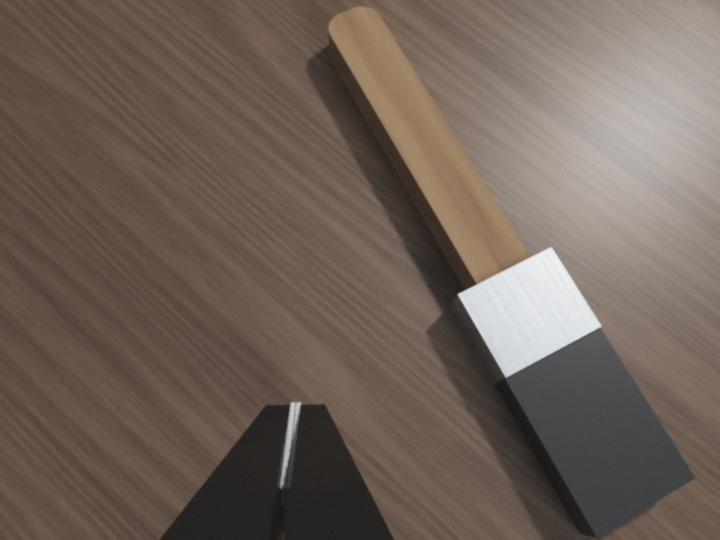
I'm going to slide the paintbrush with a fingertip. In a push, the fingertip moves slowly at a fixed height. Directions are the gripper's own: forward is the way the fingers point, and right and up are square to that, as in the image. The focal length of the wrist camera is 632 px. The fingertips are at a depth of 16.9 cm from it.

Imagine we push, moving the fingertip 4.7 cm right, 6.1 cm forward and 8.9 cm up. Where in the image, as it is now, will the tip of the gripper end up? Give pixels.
(446, 75)

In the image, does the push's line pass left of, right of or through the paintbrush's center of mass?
Left of it

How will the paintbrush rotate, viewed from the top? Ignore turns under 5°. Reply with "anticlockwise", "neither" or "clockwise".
clockwise
